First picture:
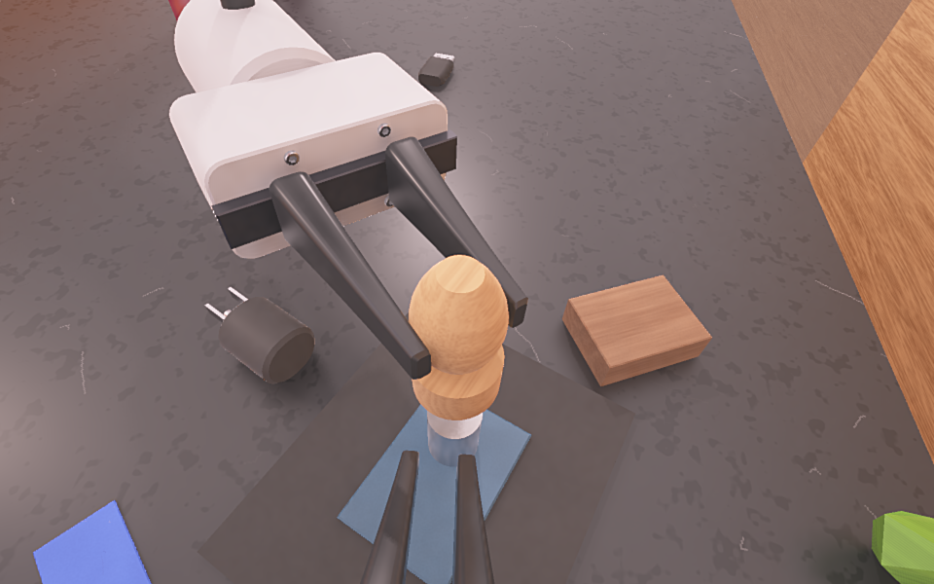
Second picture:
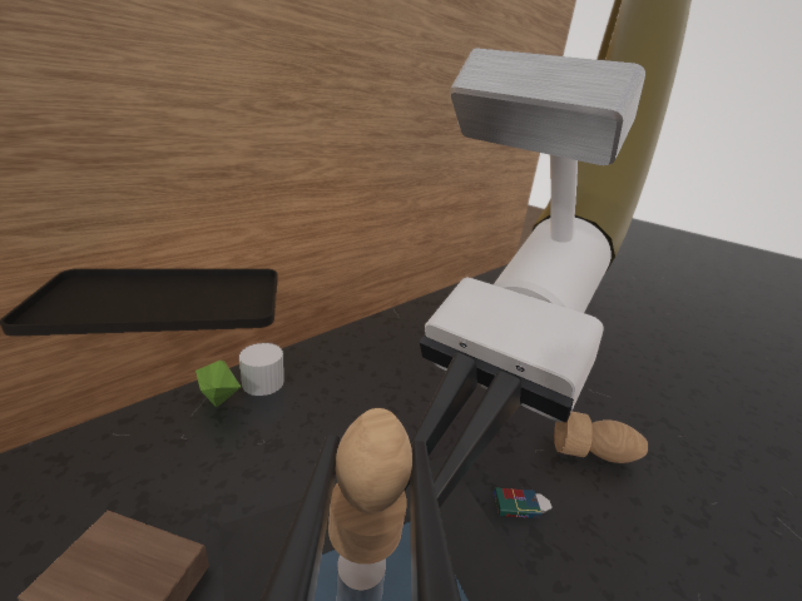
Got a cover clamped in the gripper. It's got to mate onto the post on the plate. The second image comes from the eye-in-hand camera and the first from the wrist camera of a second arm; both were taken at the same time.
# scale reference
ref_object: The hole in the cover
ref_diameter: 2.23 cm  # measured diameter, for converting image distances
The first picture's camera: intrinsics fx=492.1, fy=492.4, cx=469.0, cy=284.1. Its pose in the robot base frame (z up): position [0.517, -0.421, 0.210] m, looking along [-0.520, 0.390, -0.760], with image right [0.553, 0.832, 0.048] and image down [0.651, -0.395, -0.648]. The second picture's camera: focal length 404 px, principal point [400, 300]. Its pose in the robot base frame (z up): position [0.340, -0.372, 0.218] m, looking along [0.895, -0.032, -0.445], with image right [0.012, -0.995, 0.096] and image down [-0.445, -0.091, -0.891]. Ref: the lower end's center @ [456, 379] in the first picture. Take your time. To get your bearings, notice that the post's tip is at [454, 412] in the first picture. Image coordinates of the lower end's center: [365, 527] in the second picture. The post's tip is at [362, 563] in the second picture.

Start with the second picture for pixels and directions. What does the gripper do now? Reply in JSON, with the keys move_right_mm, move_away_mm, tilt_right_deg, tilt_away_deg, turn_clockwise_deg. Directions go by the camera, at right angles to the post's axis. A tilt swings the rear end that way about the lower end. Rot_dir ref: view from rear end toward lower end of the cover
{"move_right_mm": -0.1, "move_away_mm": 0.1, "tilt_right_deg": -2, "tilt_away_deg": -1, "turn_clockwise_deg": 0}
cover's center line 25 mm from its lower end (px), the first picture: [457, 340]
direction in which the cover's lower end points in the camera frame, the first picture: [-0.04, 0.62, 0.78]
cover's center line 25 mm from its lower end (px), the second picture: [371, 484]
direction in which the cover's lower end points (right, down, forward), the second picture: [-0.12, 0.90, 0.42]
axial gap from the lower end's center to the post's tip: 25.0 mm
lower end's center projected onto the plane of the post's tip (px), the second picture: [362, 564]
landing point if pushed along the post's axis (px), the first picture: [454, 412]
